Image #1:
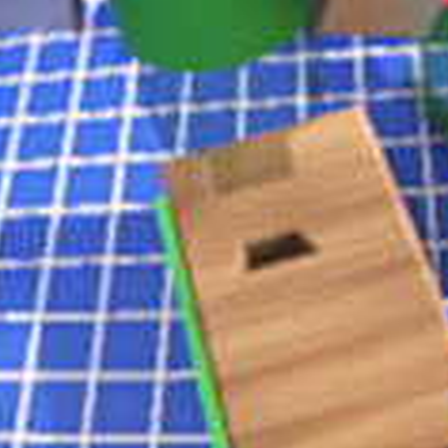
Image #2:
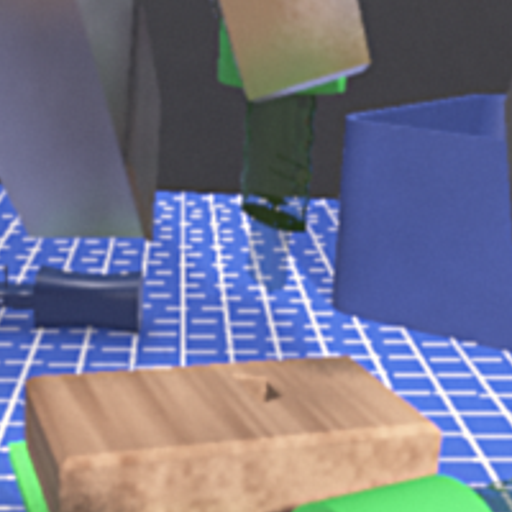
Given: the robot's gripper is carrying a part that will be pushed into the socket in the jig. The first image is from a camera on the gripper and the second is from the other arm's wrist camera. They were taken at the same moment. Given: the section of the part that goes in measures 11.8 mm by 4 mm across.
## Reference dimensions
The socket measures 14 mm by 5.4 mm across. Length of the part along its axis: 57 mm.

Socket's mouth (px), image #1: [271, 249]
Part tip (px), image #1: [253, 176]
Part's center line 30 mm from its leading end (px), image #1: [222, 36]
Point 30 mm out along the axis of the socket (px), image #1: [246, 134]
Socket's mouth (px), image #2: [260, 387]
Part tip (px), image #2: [268, 283]
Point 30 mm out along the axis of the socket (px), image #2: [270, 227]
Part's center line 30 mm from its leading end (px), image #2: [279, 112]
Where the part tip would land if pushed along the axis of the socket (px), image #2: [261, 386]
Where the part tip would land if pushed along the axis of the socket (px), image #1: [269, 248]
